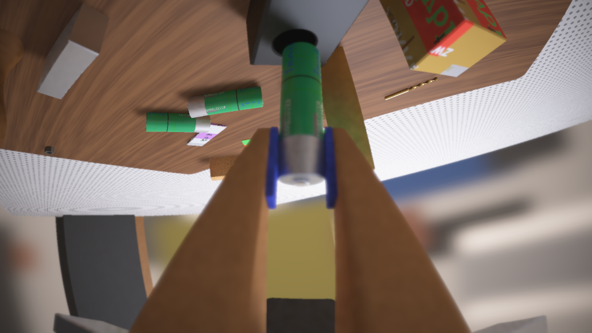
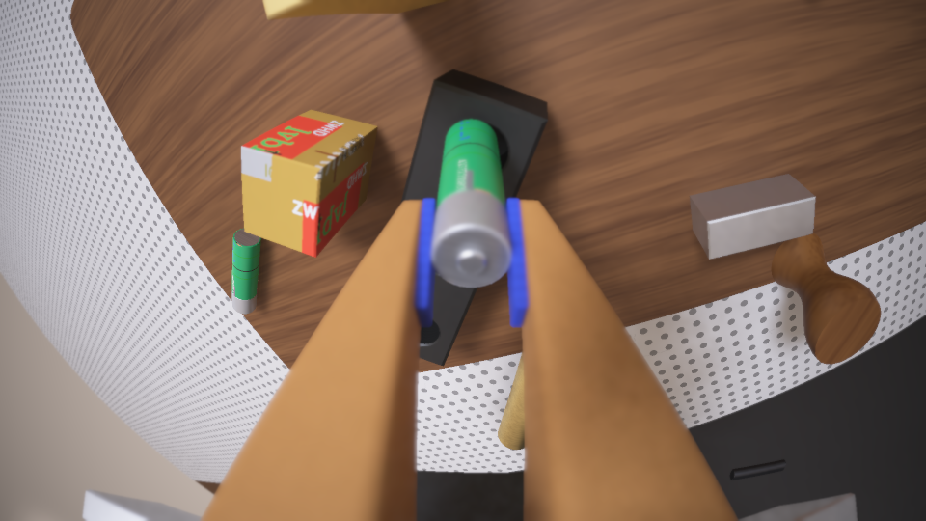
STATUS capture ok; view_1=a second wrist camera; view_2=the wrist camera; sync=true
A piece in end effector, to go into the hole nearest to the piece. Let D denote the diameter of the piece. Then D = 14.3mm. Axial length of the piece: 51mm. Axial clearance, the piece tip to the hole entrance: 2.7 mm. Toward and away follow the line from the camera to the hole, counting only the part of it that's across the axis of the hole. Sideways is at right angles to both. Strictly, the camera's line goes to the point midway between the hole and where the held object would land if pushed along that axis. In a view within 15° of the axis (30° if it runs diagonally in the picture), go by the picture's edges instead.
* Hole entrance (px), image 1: (294, 44)
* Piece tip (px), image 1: (301, 54)
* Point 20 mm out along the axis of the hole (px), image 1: (304, 88)
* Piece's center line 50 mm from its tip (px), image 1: (301, 180)
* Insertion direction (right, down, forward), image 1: [-0.16, -0.97, 0.20]
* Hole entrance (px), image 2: (479, 151)
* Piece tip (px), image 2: (471, 142)
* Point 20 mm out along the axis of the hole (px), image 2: (467, 177)
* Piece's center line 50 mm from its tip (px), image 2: (471, 259)
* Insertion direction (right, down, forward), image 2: [0.18, -0.55, 0.82]
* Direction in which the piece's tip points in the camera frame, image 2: [0.02, -0.65, 0.76]
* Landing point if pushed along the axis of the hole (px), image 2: (472, 139)
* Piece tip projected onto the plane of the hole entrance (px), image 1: (299, 49)

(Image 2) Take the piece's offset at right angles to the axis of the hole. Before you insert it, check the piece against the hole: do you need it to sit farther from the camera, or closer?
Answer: Farther

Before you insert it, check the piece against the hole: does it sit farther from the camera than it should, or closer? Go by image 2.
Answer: Closer

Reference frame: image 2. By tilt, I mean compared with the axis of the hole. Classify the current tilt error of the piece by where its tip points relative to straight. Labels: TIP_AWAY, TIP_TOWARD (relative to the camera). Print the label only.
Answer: TIP_TOWARD

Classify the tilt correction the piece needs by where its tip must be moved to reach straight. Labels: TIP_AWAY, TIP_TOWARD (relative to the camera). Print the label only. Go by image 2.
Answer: TIP_AWAY

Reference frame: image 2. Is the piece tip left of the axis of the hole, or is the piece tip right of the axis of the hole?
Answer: Left

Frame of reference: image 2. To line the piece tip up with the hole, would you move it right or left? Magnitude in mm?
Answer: Right, 3.2 mm

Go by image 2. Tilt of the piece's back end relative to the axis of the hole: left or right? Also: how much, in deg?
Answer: Right, 12°
